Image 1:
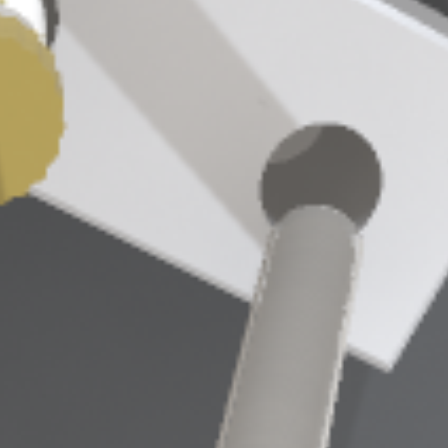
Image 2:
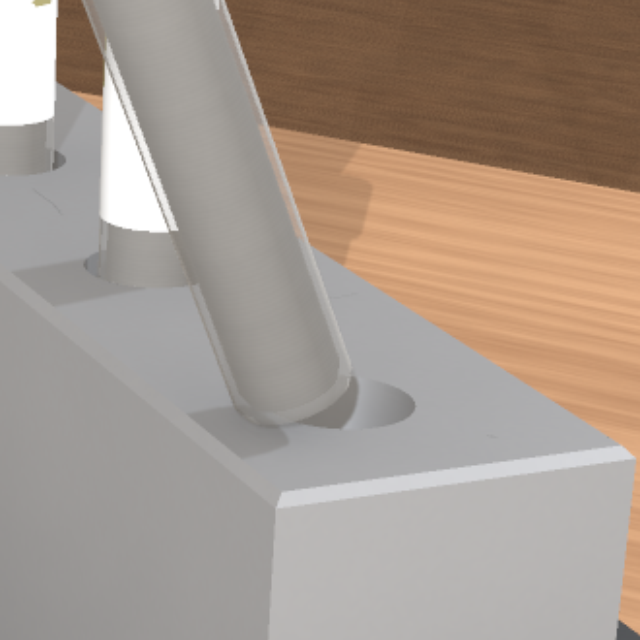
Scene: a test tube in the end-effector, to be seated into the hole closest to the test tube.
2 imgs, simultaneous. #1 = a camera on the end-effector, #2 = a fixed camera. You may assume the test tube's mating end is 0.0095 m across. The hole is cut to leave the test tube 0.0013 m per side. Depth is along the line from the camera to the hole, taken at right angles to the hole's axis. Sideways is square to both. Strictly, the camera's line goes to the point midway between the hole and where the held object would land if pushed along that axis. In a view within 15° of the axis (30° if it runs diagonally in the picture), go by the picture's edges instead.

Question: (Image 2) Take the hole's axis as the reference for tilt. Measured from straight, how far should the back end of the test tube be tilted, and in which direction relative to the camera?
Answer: 8°, away from the camera

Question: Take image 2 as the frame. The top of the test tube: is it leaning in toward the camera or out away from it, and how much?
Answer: In toward the camera, 8 degrees

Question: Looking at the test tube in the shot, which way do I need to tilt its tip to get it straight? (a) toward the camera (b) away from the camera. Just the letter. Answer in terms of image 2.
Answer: a

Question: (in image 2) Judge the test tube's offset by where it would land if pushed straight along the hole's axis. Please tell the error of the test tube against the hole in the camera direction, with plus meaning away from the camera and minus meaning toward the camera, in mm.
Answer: -3.9 mm

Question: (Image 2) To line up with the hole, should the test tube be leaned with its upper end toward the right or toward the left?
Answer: Its upper end should be leaned toward the right.

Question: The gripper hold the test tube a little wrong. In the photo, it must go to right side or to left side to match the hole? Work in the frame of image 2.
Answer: Right side

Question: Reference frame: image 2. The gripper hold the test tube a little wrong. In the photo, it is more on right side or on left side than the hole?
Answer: Left side
